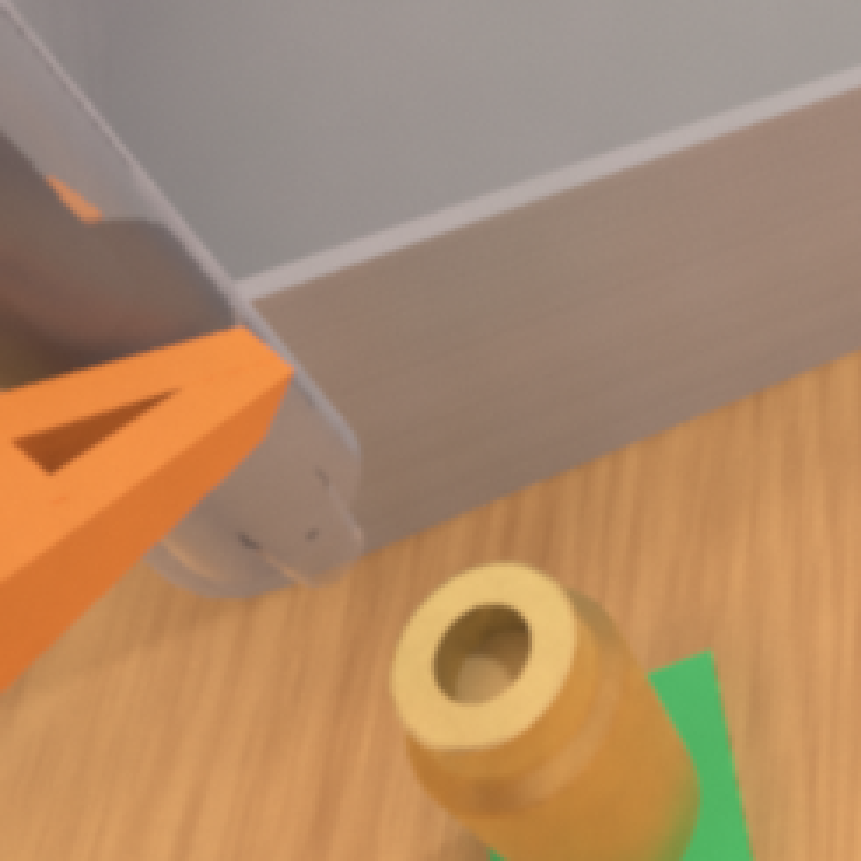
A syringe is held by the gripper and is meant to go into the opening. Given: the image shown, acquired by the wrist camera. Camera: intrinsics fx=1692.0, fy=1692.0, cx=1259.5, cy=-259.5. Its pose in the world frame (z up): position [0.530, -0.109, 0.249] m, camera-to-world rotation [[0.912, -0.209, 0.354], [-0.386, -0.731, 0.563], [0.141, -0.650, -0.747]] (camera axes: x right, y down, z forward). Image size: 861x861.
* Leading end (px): (327, 553)
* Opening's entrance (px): (482, 653)
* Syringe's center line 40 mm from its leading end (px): (90, 305)
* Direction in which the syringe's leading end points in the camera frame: [-0.08, 0.68, 0.72]
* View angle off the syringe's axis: 27.7°
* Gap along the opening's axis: 28.8 mm
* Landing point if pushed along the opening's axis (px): (420, 653)
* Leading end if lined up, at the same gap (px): (401, 554)
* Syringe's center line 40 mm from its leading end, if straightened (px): (126, 337)

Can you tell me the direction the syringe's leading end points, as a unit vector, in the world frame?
[0.04, -0.06, -1.00]

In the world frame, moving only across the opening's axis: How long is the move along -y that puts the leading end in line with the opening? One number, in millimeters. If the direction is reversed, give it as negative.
1.8

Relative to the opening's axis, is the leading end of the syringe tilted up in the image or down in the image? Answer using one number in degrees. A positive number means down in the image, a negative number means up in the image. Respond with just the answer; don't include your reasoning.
2.3

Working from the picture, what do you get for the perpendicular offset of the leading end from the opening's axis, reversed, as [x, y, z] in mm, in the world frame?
[4.7, -1.8, 0.0]

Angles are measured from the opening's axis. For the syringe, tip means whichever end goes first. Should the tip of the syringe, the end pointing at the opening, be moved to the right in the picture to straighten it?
No
